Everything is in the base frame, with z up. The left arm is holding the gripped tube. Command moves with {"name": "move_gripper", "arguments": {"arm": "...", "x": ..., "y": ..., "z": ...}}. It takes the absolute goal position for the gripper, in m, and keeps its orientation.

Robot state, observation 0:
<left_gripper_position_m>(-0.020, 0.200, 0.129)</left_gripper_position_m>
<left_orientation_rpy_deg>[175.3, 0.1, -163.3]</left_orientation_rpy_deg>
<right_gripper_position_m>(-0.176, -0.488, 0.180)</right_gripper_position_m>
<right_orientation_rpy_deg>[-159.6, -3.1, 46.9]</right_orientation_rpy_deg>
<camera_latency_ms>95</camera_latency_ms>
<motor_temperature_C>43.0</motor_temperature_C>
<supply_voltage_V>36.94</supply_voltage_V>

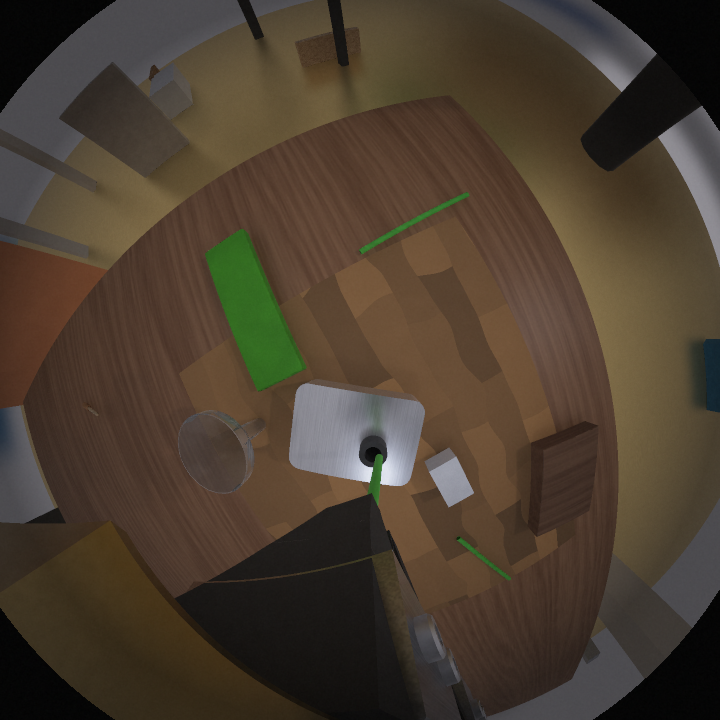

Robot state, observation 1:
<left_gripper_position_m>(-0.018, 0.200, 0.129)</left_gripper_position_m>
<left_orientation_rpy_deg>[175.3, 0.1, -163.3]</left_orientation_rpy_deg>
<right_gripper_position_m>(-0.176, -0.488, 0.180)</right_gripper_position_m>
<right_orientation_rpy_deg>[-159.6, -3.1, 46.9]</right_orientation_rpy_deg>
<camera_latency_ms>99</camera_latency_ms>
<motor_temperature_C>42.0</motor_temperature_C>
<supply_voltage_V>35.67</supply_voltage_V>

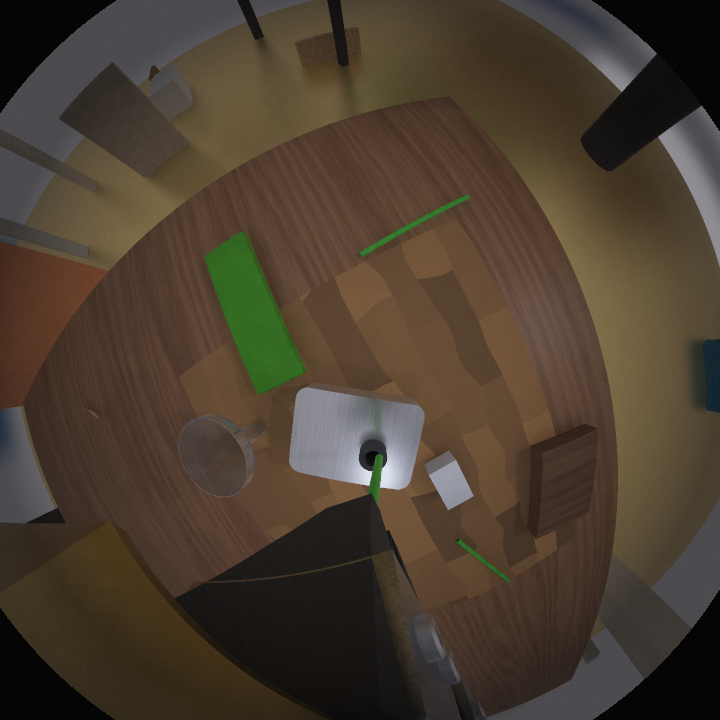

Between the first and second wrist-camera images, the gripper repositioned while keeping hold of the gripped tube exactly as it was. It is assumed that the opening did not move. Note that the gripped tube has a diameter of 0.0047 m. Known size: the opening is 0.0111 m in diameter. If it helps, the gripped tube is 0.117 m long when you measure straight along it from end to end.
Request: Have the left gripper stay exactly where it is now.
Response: {"name": "move_gripper", "arguments": {"arm": "left", "x": -0.018, "y": 0.200, "z": 0.129}}
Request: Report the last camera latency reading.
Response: 99 ms
